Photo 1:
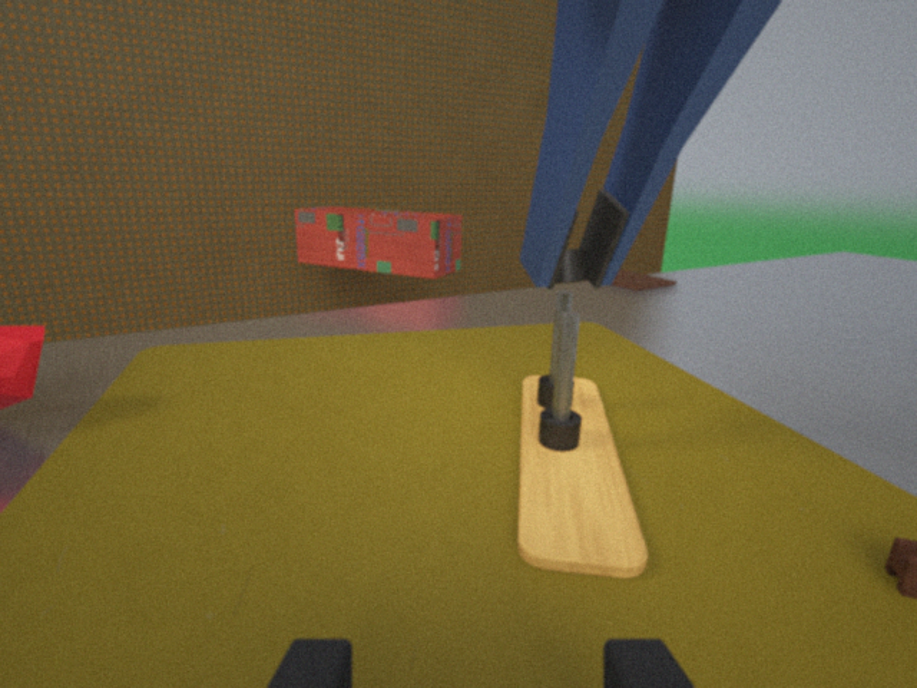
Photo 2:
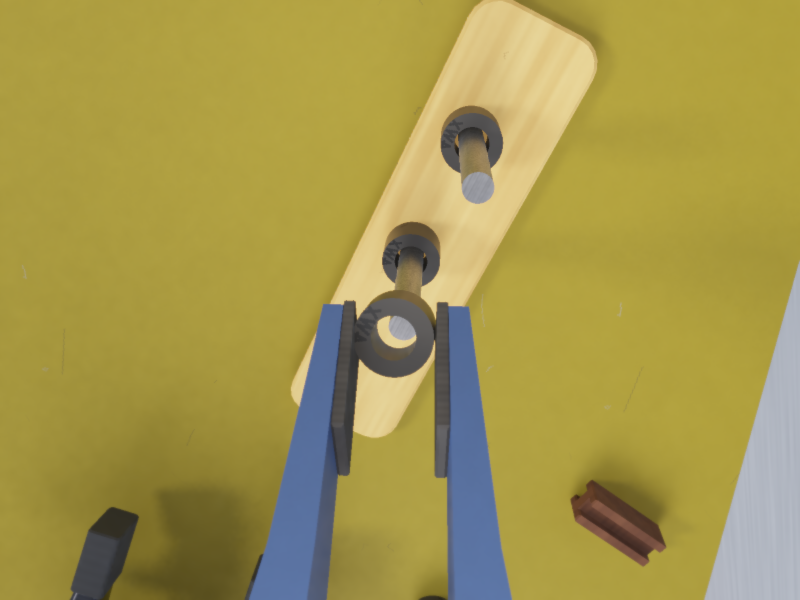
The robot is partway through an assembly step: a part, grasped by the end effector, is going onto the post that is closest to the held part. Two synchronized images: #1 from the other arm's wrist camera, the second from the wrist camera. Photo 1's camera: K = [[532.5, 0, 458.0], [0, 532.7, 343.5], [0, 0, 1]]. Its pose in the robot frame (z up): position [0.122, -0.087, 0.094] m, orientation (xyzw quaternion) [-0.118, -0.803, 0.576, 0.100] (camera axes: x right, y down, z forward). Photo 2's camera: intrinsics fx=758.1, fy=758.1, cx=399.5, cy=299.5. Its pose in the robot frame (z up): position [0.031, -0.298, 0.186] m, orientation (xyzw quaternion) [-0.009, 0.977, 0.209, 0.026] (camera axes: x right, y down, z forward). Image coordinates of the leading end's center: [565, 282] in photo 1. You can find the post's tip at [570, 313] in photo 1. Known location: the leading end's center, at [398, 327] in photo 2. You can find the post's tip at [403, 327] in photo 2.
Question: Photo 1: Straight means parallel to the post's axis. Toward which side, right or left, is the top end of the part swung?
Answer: left
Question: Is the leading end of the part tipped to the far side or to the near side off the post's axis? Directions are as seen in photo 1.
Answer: near side
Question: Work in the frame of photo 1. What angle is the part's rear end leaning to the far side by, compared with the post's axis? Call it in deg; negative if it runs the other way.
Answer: 12
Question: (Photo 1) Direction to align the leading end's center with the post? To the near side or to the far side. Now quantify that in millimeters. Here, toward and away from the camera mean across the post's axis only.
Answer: near side, 3.6 mm
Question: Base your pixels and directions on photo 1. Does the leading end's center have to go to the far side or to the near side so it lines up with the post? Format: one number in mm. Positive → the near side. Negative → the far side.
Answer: 3.6
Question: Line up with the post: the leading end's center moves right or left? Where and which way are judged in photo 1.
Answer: right
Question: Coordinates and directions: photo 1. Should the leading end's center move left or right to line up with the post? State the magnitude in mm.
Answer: right, 2.6 mm
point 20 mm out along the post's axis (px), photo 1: [576, 250]
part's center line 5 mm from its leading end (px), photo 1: [563, 267]
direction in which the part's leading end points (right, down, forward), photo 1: [0.09, 0.99, 0.09]
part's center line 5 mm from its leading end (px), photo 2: [396, 332]
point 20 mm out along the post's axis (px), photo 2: [397, 377]
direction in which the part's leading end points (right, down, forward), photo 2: [0.09, -0.16, 0.98]
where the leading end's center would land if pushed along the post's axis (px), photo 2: [401, 306]
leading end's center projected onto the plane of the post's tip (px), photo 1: [562, 310]
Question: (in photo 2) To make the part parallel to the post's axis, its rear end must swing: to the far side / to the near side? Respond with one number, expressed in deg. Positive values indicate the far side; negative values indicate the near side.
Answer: 14
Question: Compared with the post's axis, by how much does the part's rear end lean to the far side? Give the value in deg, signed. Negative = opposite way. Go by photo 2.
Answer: -14
